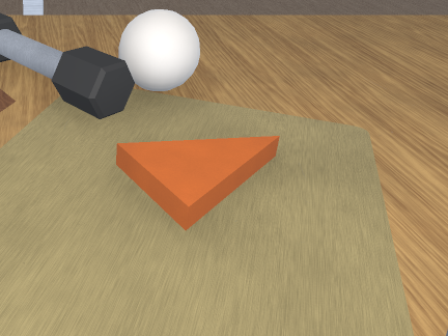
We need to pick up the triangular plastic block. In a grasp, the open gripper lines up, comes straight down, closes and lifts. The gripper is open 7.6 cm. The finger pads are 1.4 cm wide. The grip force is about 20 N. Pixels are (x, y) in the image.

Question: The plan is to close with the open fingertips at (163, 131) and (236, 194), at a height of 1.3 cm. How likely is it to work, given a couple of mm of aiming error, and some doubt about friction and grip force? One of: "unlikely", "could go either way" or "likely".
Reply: could go either way
